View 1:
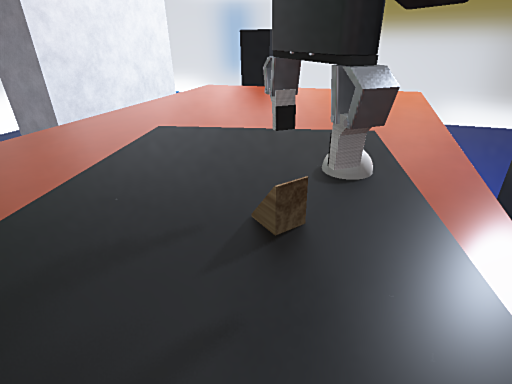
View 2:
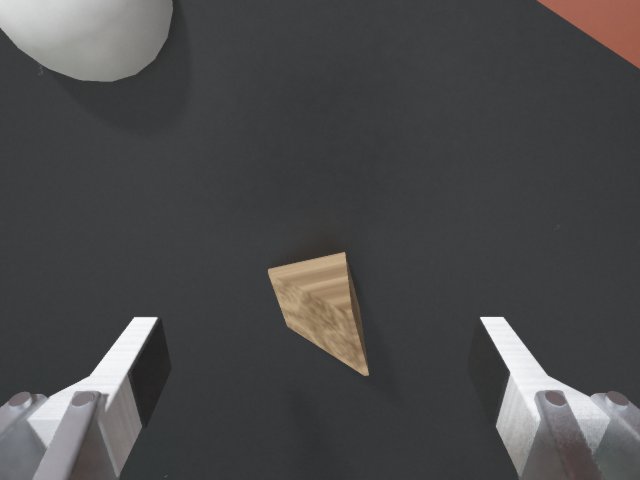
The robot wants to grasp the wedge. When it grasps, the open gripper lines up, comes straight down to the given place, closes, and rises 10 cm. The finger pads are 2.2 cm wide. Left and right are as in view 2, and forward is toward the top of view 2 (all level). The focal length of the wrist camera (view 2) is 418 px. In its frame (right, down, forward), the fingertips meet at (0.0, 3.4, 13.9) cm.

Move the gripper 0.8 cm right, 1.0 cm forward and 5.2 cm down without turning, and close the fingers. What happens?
The fingers miss it, and close on air.

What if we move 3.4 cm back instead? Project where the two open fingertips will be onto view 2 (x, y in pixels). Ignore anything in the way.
(182, 416) and (455, 415)

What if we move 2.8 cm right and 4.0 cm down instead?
(264, 279) and (506, 279)
